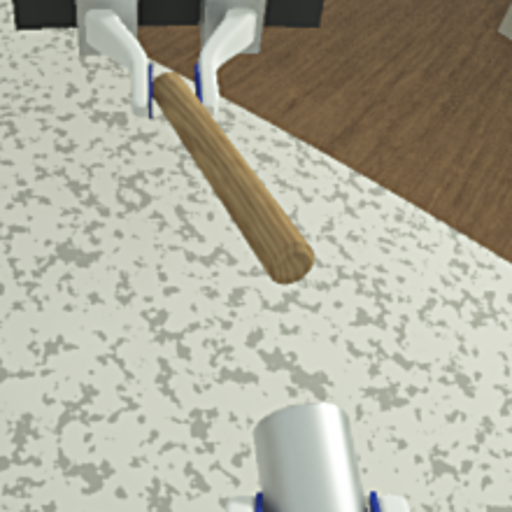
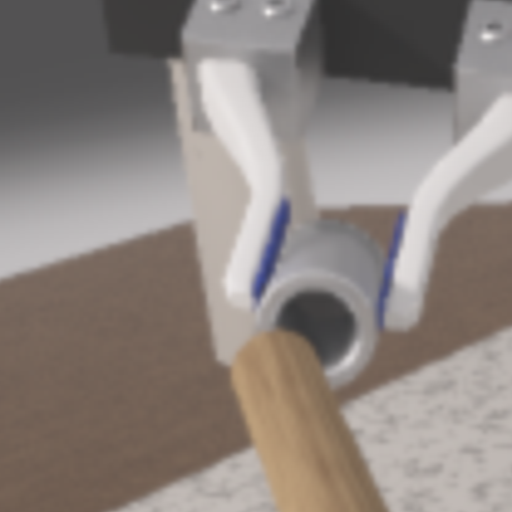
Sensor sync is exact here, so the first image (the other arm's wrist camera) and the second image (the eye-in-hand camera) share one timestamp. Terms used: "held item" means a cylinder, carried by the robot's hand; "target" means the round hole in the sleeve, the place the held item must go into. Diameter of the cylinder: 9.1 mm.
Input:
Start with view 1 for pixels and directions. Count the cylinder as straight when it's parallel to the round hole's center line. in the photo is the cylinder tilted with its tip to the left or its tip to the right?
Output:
right
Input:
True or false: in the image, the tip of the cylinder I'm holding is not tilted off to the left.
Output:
True
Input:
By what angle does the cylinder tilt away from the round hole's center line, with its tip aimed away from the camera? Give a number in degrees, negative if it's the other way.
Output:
-10
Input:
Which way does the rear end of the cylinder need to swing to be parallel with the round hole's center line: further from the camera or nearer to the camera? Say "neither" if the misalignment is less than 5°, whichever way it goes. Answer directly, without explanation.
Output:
Nearer
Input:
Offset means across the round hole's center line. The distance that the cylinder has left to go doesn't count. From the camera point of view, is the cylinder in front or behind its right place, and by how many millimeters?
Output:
In front, 1.6 mm
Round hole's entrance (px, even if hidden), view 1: (301,425)
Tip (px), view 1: (294,267)
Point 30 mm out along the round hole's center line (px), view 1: (275,275)
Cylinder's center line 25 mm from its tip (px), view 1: (244,196)
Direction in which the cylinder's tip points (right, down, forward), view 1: [0.38, 0.61, -0.70]
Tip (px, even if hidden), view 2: (272,364)
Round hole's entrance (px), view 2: (315,331)
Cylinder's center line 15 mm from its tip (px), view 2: (299,430)
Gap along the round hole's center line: 29.7 mm
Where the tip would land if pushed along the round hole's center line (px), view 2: (290,313)
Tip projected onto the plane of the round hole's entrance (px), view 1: (322,417)
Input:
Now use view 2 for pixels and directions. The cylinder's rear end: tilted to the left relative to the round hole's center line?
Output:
No
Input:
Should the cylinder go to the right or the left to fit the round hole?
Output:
It should go to the right.
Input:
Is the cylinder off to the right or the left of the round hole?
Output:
It's off to the left.
